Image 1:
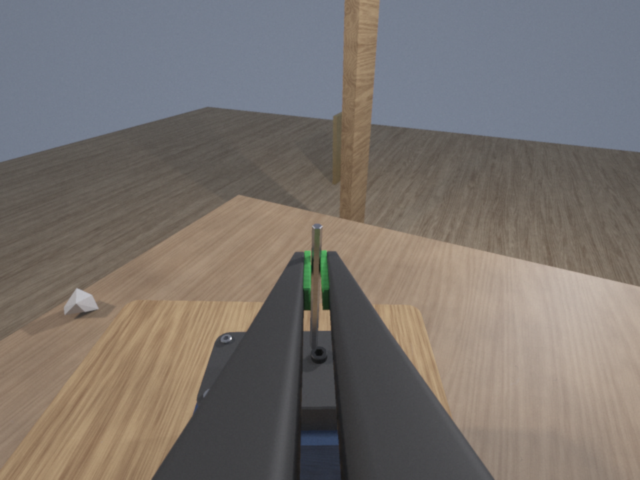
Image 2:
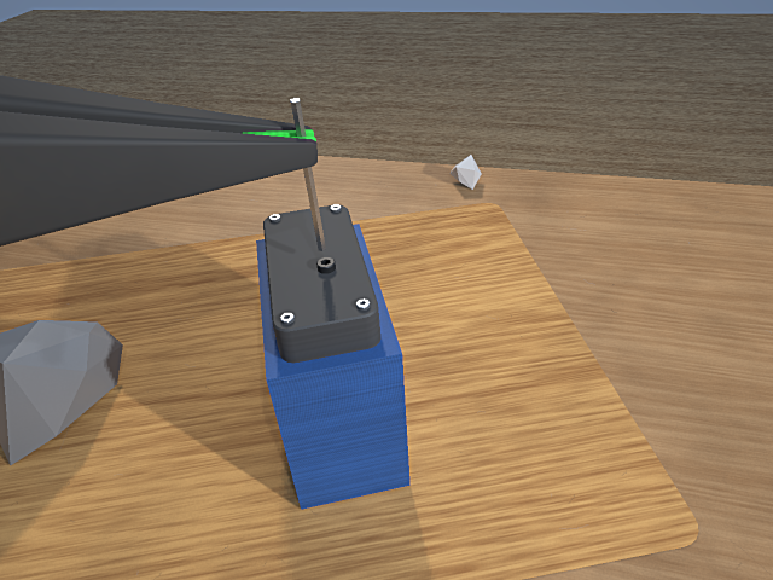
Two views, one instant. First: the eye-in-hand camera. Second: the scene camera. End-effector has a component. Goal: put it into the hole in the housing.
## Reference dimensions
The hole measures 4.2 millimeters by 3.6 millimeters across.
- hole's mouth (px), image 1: (319, 352)
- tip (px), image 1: (313, 346)
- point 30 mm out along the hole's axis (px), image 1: (317, 301)
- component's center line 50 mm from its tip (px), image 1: (316, 250)
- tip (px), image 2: (322, 249)
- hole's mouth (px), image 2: (325, 262)
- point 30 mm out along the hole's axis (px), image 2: (315, 193)
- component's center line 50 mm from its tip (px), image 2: (300, 128)
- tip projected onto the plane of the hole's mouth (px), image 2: (323, 259)
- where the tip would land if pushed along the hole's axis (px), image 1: (313, 353)
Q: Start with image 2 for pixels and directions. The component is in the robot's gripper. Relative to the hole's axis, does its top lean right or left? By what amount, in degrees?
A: left, 1°
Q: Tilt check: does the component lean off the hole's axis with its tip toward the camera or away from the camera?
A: away
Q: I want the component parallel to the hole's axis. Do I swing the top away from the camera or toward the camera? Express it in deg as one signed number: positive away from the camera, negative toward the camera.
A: 3
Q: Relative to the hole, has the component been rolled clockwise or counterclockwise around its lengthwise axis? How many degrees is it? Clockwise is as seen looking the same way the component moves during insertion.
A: Unclear from this view: somewhere between 9° clockwise and 24° counterclockwise. A closer look or another angle would help.
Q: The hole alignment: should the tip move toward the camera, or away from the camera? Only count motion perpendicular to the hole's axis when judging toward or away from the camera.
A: toward
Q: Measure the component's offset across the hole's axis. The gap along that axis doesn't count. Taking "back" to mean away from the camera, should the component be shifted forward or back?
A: forward
